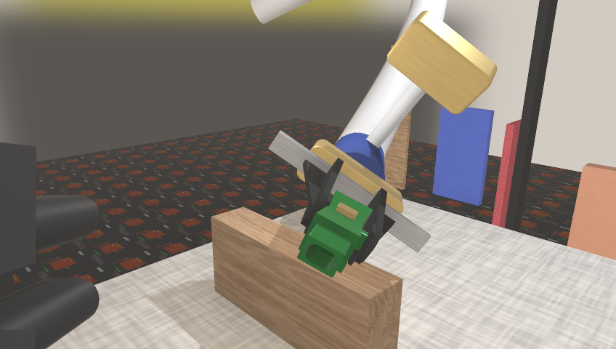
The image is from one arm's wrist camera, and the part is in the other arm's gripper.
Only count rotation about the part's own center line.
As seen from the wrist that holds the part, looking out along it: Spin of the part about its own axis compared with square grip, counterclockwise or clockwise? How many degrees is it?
Clockwise, 9°

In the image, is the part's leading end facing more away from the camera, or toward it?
Toward
